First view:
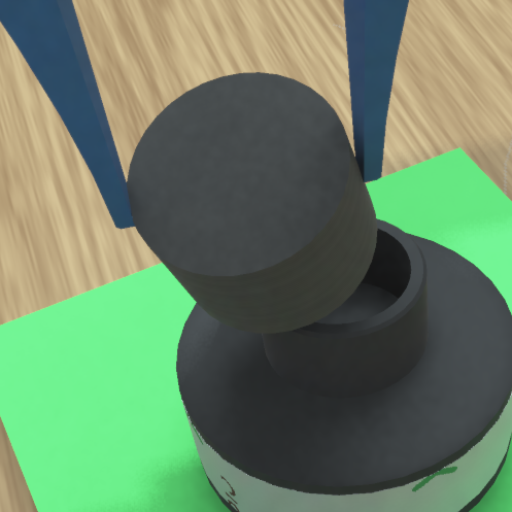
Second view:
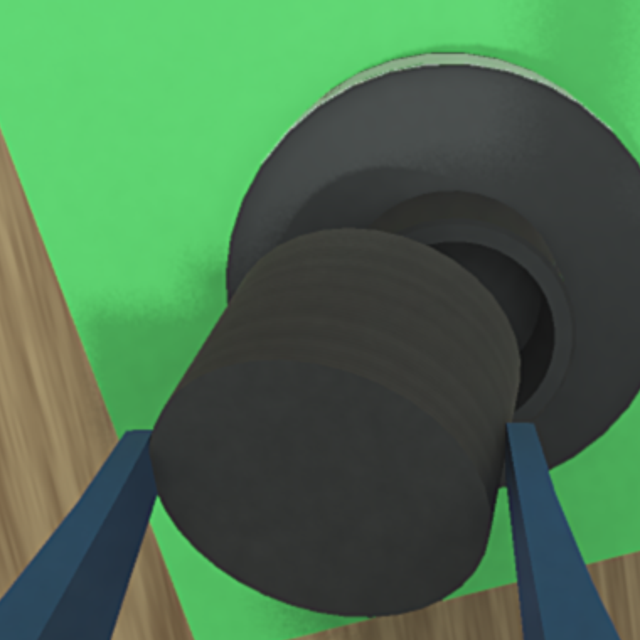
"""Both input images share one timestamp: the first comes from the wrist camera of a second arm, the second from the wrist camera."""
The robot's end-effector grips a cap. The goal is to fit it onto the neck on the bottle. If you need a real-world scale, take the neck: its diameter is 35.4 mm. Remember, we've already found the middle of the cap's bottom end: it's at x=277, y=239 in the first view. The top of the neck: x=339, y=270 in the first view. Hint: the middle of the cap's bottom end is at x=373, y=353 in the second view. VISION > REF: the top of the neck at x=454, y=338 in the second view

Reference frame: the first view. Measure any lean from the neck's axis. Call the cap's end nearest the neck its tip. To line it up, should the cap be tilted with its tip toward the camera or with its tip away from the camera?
Tilt it 19° with its tip toward the camera.

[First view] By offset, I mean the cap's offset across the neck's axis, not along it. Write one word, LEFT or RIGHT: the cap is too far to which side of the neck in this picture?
LEFT

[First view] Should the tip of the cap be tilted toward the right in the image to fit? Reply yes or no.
no

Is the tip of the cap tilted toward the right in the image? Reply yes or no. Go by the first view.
yes
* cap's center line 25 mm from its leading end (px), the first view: x=238, y=173
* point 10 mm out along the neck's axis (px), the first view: x=335, y=234
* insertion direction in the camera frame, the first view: [0.04, 0.64, 0.77]
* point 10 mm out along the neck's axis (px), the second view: x=456, y=365
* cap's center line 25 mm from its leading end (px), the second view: x=318, y=492
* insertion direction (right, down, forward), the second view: [-0.01, -0.23, 0.97]
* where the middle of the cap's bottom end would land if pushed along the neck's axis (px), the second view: x=376, y=327
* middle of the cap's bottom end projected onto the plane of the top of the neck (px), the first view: x=283, y=275

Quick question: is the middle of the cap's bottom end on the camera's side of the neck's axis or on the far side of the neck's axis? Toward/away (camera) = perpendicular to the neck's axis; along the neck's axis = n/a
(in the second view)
camera's side

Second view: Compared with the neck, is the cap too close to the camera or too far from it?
Too close

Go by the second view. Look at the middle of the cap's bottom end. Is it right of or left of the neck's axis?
left
